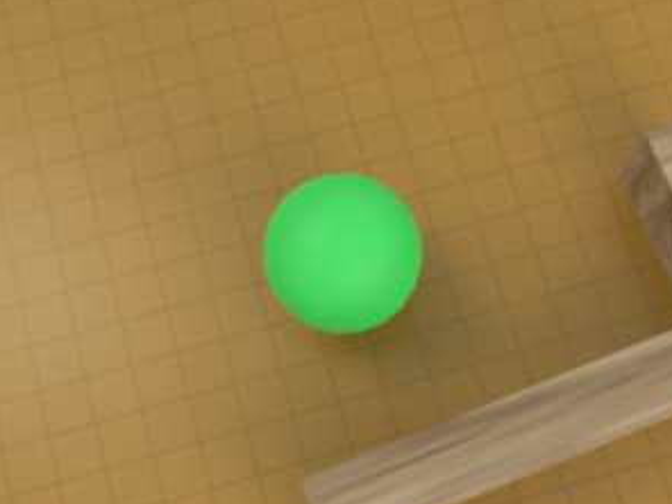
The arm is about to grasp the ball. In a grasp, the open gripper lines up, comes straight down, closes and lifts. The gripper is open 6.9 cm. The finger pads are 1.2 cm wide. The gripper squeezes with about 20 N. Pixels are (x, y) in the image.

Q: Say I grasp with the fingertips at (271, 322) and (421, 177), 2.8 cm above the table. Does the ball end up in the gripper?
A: Yes.
